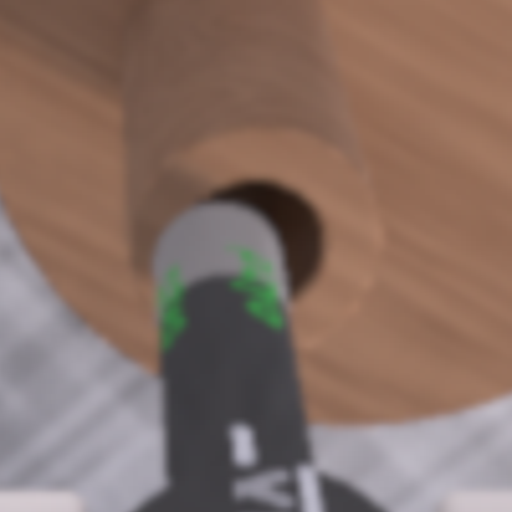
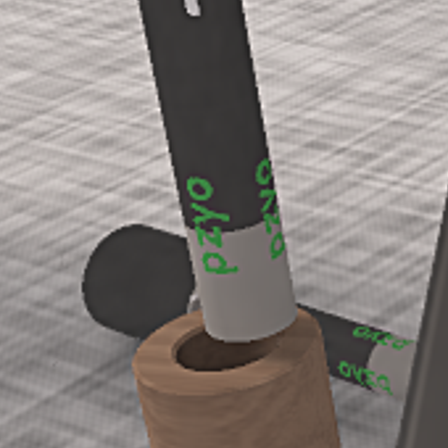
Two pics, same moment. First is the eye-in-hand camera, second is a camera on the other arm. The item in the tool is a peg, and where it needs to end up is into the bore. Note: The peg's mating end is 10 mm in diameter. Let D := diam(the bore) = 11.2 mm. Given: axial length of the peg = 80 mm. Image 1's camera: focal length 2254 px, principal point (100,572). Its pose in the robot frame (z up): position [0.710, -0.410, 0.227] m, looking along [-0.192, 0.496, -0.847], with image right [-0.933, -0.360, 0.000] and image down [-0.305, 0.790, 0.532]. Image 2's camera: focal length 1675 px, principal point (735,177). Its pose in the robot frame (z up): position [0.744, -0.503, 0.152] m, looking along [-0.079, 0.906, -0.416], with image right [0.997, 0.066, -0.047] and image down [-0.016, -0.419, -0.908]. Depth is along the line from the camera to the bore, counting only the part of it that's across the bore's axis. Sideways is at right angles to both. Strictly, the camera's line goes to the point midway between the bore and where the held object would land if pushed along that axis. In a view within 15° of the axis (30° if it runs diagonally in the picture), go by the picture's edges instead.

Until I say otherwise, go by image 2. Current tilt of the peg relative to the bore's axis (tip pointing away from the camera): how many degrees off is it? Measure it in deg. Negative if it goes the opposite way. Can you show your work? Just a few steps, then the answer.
Tip at (251,318)
30 mm back along its center line: (203,67)
If it were straight, that would be at (203,66)
The difference has a component of 0.9 px nearer to the camera
At about 3.15 px/mm, that's 0.9 / 3.15 = 0.3 mm
Its back end leans asin(0.3 / 30) = 1° that way, so its tip points further from the camera
Final answer: +1

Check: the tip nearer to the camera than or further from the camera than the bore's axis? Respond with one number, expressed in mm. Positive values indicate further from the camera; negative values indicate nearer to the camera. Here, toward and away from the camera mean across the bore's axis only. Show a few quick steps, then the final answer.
Image 2: tip at (251,318), bore at (227,343)
Image 1: tip at (217,262), bore at (253,247)
Let g be the gap along the axis, d the offset away from image 2's camera, and s the offset to the right in image 2
s ≈ 3.1 mm
In image 2 it looks 2.1 mm out along the axis: 0.88 g + 0.47 d = 2.1
In image 1 it looks 0.7 mm out along the axis: 0.41 g + 0.91 d - 0.11 s = 0.7
Solving: g = 2.3 mm, d = 0.1 mm
Final answer: +0.1

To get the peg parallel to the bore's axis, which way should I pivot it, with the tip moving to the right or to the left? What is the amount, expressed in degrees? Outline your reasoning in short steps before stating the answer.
Tip at (251,318)
30 mm back along its center line: (203,67)
If it were straight, that would be at (203,66)
The difference has a component of 0.1 px to the left
At about 10.06 px/mm, that's 0.1 / 10.06 = 0.0 mm
Its back end leans asin(0.0 / 30) = 0° that way
Final answer: 0°

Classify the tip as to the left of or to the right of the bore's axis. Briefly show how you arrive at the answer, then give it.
Tip at (251,318), bore at (227,343)
Gap along the axis ≈ 2.4 mm
Pushed straight in, it lands at (255,337)
Its miss has a component of 28.7 px to the right
Scale that way ≈ 9.37 px/mm
Offset = 28.7 / 9.37 = 3.1 mm
Final answer: Right
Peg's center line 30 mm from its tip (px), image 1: (236,441)
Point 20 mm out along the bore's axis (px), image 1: (269,359)
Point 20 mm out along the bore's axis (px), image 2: (194,180)
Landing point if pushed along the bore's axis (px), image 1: (215,250)
